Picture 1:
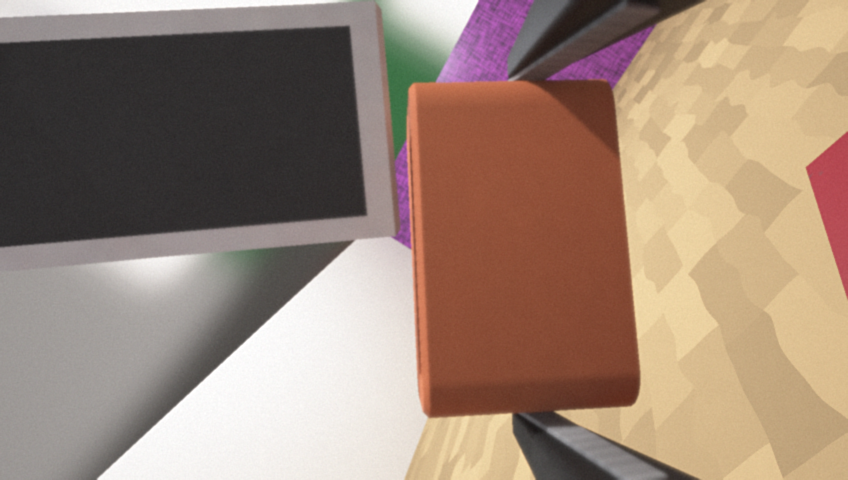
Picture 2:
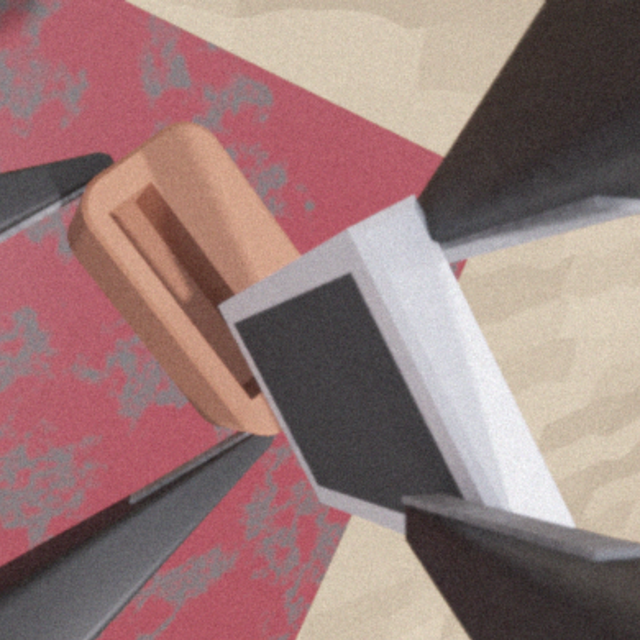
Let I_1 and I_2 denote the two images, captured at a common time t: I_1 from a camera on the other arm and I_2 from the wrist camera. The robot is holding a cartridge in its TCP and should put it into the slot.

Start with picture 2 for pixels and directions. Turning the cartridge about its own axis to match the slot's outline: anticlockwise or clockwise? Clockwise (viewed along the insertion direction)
Anticlockwise

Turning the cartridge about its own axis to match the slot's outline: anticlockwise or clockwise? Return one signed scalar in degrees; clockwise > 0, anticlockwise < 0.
-11

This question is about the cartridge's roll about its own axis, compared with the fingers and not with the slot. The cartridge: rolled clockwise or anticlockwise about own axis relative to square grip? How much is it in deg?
Anticlockwise, 28°

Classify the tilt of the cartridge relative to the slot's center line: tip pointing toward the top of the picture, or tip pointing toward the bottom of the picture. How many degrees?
Down, 2°

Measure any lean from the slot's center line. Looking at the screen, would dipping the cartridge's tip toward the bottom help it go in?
No

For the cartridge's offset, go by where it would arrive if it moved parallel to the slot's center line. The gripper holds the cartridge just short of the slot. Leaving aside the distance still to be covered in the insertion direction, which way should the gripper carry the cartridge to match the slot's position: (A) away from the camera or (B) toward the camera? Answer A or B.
B

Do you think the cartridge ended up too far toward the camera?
No

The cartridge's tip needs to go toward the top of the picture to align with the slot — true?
Yes

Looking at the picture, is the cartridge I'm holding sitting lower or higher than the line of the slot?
lower

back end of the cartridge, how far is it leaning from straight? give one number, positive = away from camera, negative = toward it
-4°
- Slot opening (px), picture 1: (415, 253)
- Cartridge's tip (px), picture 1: (390, 123)
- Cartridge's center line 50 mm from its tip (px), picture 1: (58, 146)
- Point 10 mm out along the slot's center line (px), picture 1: (350, 256)
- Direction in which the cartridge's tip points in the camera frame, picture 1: [0.99, -0.09, 0.10]
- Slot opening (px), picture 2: (202, 293)
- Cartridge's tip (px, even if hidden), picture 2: (287, 395)
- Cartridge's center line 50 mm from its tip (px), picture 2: (406, 392)
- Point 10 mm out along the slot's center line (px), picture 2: (217, 286)
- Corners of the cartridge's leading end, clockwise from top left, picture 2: (225, 309), (252, 295), (346, 478), (321, 493)
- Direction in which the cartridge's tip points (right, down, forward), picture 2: [-0.25, 0.01, 0.97]
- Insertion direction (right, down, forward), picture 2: [-0.31, -0.01, 0.95]
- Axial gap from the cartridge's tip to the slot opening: 3 mm
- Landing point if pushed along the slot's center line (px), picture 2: (281, 394)
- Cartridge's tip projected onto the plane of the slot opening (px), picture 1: (409, 122)

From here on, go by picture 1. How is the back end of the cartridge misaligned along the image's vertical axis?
Tilted down

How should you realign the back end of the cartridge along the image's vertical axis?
Tilt it up
